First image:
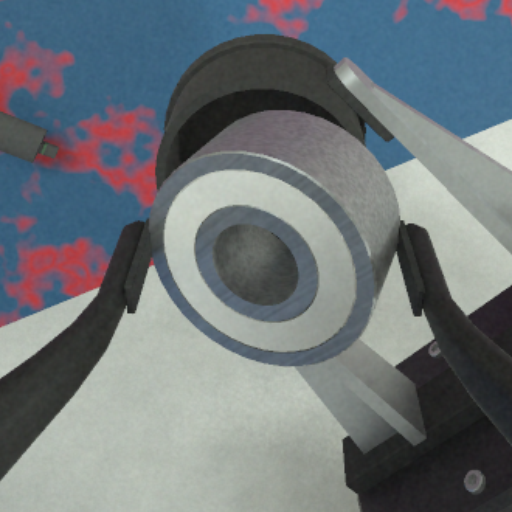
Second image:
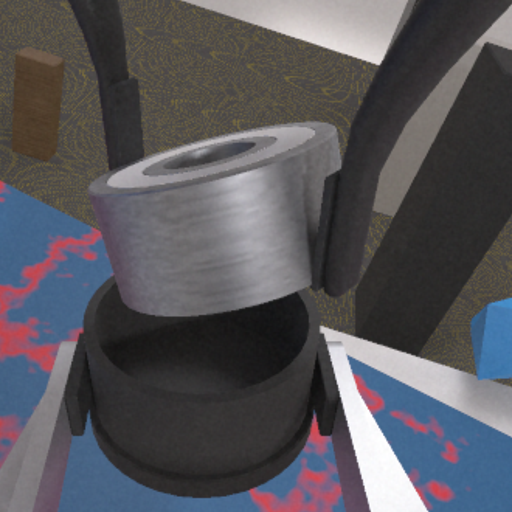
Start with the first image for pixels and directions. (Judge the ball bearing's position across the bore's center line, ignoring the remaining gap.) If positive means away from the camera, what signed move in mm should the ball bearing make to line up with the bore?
+1 mm

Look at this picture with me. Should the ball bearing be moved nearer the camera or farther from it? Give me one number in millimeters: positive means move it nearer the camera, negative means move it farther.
-1 mm

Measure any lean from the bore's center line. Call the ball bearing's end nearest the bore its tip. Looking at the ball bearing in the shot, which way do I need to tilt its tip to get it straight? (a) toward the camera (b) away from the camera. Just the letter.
a

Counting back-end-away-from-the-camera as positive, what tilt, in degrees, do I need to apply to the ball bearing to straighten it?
2 degrees

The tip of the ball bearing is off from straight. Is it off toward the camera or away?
away

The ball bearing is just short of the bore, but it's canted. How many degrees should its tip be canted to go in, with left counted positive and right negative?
+21°

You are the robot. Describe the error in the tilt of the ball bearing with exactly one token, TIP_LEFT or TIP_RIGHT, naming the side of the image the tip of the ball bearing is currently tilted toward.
TIP_RIGHT

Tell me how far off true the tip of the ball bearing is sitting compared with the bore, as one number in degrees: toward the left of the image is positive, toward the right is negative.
-21°

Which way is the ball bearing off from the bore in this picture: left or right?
right
